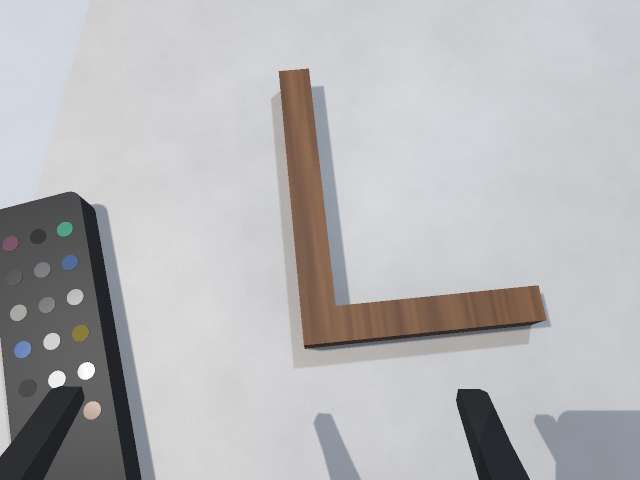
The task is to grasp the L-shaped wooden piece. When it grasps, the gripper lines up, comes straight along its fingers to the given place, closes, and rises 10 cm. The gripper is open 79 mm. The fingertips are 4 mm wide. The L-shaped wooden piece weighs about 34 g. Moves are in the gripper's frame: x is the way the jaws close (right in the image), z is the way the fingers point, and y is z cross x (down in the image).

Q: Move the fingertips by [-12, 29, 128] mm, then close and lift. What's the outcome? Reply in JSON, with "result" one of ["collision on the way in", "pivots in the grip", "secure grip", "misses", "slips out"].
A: {"result": "secure grip"}

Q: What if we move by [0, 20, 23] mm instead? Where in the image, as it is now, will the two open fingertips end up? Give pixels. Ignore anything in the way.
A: [134, 387] and [426, 388]

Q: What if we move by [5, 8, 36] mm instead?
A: [160, 321] and [439, 323]

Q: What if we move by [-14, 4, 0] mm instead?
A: [19, 404] and [387, 406]

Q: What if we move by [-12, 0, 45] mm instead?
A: [108, 277] and [379, 279]
